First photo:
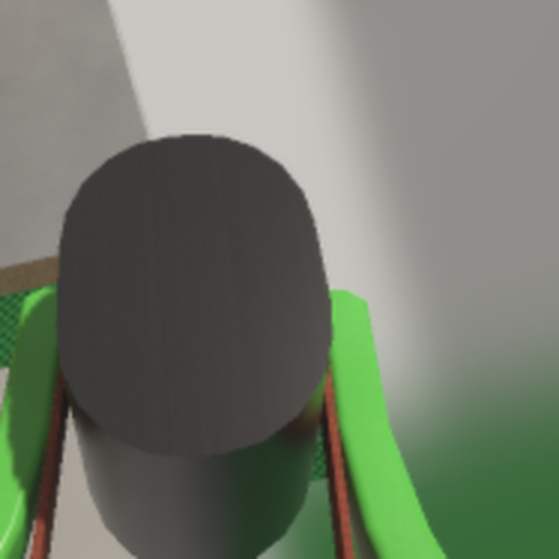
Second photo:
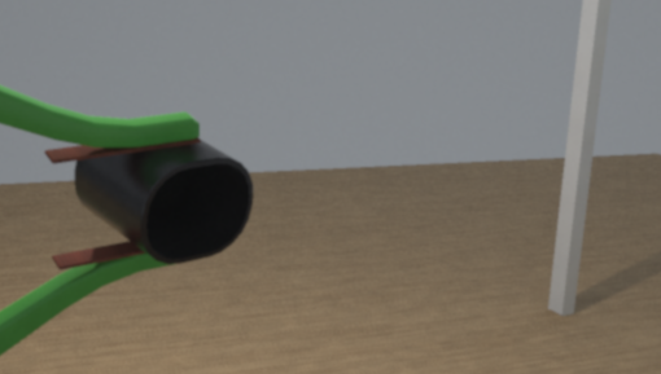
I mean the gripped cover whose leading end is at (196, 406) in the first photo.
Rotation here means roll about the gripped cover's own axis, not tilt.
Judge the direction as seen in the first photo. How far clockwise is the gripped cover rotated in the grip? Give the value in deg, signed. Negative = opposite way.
-6

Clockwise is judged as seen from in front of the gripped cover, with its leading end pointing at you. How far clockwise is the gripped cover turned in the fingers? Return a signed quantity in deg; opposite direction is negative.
+6

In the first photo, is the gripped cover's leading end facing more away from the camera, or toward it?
away

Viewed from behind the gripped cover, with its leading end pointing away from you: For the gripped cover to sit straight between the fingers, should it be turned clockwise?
yes

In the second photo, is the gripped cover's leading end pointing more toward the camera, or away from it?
toward
